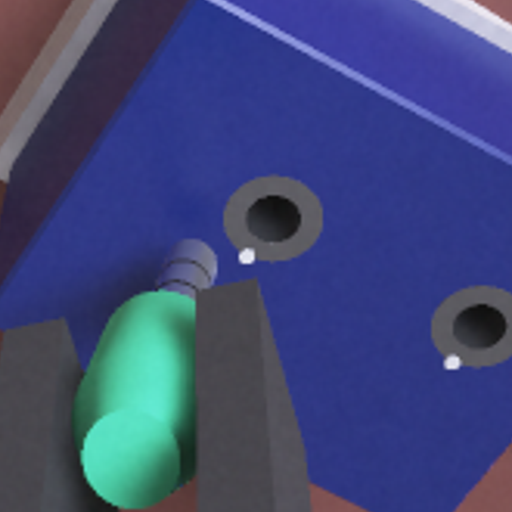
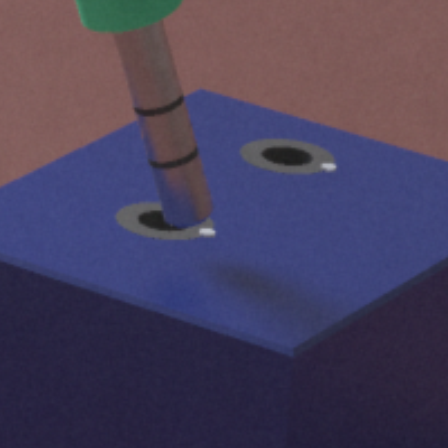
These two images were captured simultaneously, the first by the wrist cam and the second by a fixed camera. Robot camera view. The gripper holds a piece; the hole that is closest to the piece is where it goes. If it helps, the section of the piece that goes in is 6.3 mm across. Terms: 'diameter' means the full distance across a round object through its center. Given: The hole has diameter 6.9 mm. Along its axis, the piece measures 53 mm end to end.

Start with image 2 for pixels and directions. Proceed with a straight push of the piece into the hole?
No. Swing the piece's tail end 19° right and 7° farther from the camera, pivoting on its tip. Shift the piece 3.3 mm left and 10.1 mm farther from the camera. Then guide it straight in.
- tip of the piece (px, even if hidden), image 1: (191, 262)
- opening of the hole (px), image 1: (273, 219)
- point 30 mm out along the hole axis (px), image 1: (290, 388)
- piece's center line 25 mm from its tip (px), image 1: (169, 336)
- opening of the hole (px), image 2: (164, 221)
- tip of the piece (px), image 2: (190, 218)
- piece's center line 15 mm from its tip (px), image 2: (161, 114)
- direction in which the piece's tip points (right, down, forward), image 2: [0.28, 0.88, 0.37]
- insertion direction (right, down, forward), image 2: [-0.05, 0.94, 0.33]
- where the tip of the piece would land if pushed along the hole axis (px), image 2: (187, 253)
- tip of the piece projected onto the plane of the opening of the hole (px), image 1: (191, 238)
